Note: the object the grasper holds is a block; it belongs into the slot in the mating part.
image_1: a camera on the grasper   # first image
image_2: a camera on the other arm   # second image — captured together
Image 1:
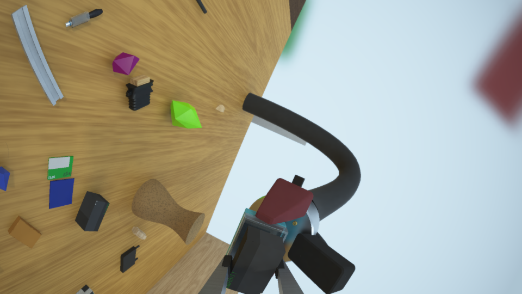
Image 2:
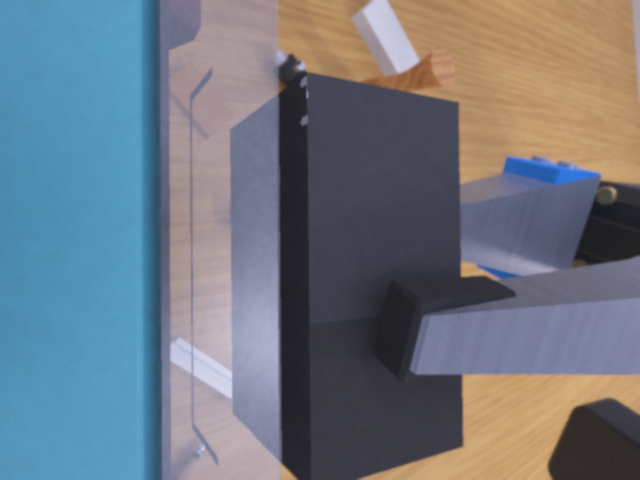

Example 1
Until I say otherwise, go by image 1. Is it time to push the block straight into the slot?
Yes. It's lined up and straight, so guide it straight in.

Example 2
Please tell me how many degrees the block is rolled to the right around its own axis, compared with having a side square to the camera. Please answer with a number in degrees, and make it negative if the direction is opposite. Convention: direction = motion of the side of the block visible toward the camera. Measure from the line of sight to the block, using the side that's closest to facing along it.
20

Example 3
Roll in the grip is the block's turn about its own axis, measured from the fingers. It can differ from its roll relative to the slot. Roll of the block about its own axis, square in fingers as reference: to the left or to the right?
Right
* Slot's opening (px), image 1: (253, 253)
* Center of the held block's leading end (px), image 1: (254, 255)
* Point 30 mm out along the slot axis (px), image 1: (252, 275)
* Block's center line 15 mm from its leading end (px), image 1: (253, 265)
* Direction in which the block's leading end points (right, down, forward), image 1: [-0.01, -0.04, 1.00]
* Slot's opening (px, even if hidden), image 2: (223, 264)
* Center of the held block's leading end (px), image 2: (262, 275)
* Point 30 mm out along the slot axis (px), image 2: (407, 259)
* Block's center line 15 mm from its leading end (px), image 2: (356, 271)
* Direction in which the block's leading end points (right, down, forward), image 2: [-0.87, 0.00, -0.49]
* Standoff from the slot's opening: 5.3 mm
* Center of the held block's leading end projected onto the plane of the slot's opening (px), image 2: (223, 277)
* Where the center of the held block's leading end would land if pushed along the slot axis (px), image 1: (254, 251)
